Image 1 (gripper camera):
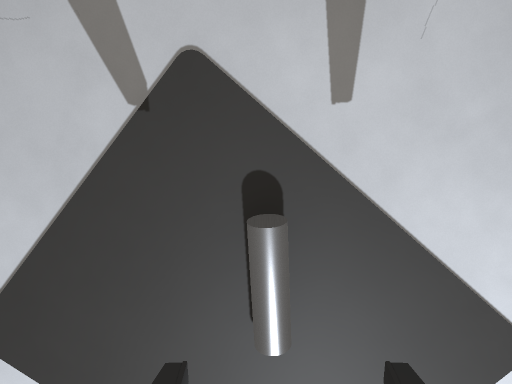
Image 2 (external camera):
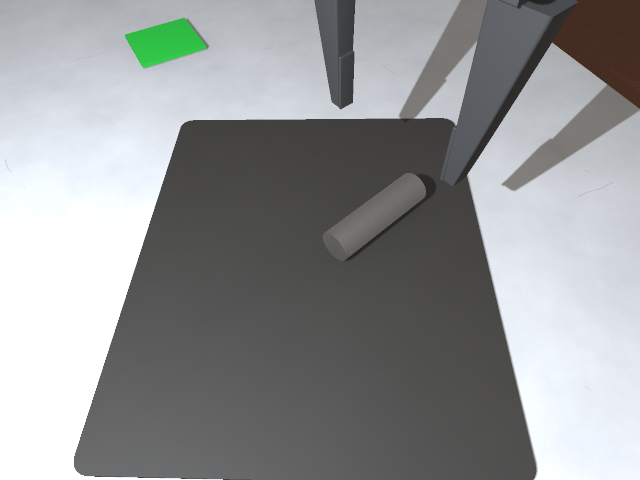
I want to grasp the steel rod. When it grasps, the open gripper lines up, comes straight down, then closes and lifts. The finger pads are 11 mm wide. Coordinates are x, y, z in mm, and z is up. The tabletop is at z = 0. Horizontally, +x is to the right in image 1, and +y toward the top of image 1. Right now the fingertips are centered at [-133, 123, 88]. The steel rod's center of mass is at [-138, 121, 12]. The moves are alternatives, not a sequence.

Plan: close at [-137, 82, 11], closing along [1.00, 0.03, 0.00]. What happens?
It's held firmly, and lifts cleanly.

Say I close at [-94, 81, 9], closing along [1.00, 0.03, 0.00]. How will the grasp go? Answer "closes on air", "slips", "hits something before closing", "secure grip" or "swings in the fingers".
hits something before closing

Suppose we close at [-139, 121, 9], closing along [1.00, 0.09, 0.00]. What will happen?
It's held firmly, and lifts cleanly.

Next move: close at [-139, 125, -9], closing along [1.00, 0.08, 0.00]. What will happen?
A finger hits the table on the way in.

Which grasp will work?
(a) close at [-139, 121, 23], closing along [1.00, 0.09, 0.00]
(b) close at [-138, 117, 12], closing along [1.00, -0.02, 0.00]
(b)

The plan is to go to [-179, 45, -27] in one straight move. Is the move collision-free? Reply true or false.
false

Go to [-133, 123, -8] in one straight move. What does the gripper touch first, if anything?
The table

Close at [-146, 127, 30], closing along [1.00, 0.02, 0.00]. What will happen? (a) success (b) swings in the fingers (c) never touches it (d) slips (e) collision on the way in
c

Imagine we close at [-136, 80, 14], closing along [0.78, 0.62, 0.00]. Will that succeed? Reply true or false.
false

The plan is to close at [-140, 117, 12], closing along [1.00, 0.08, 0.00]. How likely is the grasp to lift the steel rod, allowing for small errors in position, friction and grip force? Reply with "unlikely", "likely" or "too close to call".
likely

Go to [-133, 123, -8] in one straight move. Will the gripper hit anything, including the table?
Yes.
